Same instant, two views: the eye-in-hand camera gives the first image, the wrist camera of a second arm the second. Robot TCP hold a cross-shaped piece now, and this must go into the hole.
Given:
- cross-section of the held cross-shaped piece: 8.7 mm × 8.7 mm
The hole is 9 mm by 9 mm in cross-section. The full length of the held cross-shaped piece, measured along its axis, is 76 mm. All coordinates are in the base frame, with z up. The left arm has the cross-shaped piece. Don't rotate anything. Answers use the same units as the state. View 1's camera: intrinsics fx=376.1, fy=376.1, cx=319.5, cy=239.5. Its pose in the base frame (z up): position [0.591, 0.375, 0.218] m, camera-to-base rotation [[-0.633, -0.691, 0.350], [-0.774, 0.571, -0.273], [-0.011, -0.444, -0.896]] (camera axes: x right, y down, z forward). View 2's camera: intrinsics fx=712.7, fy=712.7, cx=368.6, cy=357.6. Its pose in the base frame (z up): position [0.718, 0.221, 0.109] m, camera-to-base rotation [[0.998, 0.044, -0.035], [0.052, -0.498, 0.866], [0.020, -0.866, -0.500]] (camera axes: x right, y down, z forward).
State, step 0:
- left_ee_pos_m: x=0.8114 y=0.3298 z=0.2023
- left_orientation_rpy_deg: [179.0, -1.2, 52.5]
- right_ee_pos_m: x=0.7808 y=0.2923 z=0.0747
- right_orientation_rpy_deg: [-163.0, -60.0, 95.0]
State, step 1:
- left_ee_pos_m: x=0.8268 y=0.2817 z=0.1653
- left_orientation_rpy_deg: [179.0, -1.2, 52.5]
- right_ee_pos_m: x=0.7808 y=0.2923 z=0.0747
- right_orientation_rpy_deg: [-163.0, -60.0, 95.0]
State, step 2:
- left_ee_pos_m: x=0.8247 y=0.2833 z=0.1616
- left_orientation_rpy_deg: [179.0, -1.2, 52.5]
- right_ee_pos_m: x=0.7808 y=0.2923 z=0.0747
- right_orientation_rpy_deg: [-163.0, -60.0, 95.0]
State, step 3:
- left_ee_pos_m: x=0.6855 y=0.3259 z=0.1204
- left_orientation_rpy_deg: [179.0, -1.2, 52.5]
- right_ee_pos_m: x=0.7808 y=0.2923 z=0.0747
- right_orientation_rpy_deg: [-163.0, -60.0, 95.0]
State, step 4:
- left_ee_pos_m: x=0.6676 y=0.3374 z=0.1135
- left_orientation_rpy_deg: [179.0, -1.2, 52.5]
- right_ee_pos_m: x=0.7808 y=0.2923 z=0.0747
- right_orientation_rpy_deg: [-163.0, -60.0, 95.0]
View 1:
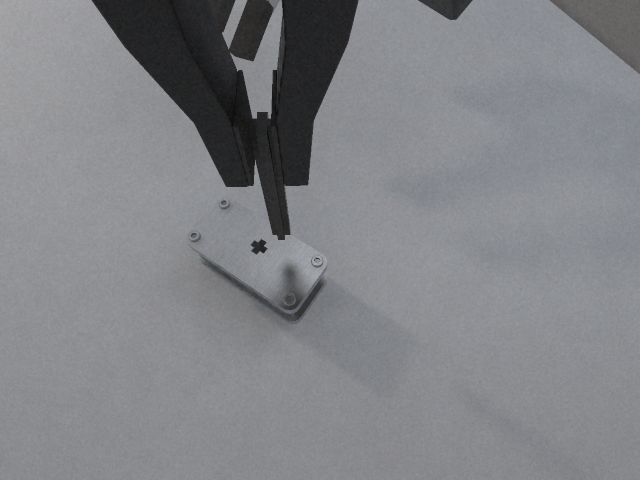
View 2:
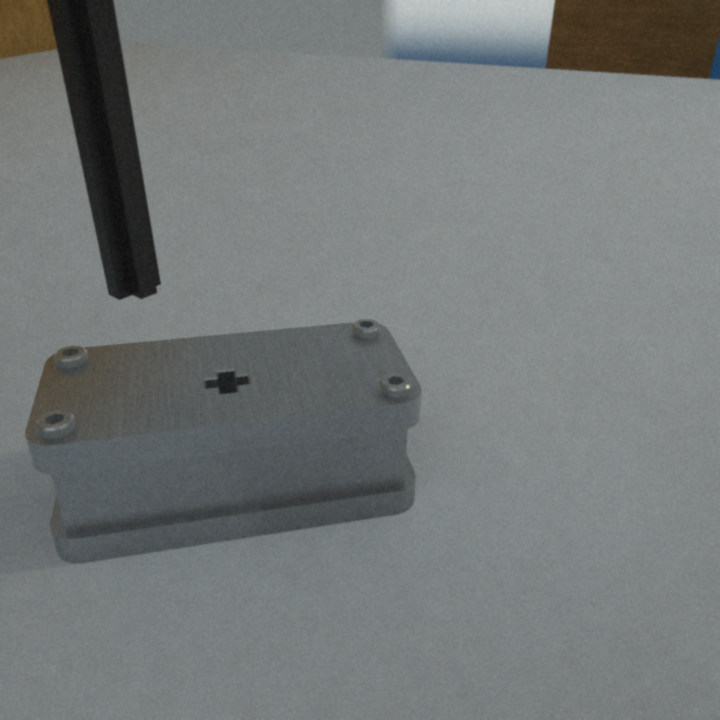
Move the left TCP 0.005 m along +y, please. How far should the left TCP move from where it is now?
x=0.0000 y=0.0050 z=0.0000

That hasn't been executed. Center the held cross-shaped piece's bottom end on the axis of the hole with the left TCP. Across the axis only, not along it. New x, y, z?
x=0.6803 y=0.3468 z=0.1135

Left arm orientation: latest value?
[179.0, -1.2, 52.5]
